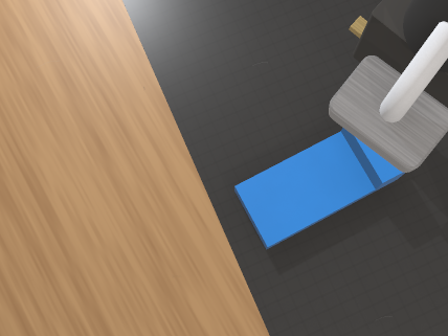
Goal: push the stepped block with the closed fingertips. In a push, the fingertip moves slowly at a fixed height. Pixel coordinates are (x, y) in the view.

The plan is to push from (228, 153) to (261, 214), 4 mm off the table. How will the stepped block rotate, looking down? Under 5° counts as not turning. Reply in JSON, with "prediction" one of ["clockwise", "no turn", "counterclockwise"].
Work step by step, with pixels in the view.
In the view, it goes mostly down.
The center of mass is at (329, 175).
The push's line passes left of the center of mass.
Pushing down, left of the center of mass, turns it counterclockwise.
Answer: {"prediction": "counterclockwise"}
